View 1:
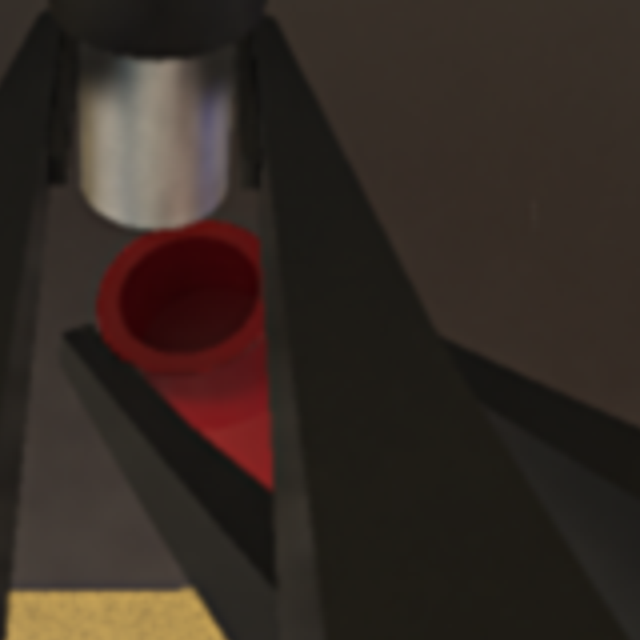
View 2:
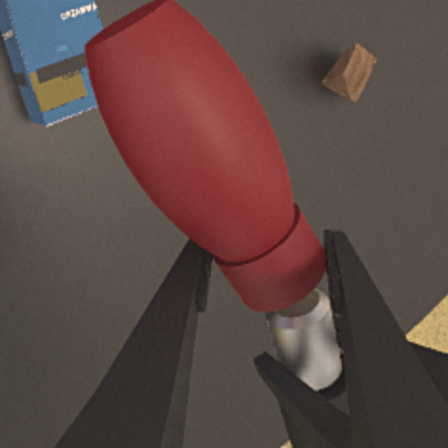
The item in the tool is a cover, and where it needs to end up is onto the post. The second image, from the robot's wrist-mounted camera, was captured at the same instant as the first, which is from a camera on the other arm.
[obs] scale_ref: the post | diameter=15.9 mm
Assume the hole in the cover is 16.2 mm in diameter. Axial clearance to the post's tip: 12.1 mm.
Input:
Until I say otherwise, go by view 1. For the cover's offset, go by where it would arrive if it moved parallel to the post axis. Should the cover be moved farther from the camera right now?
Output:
Yes

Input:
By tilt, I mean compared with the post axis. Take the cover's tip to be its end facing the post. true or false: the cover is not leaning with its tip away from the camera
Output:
true

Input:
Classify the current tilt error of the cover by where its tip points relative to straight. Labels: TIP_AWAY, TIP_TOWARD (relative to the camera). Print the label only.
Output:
TIP_TOWARD

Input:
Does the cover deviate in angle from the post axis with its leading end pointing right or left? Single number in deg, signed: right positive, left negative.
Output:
-13

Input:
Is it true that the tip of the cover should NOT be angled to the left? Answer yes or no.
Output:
yes
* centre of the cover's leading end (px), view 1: [188, 293]
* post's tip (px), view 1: [154, 191]
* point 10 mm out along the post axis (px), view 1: [153, 253]
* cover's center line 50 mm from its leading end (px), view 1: [261, 470]
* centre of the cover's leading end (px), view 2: [284, 277]
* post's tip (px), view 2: [295, 301]
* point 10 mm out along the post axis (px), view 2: [288, 269]
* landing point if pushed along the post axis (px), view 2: [294, 317]
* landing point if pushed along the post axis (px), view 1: [191, 219]

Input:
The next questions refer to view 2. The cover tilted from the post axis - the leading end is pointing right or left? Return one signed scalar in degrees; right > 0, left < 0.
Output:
+16

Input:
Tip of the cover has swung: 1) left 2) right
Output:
2
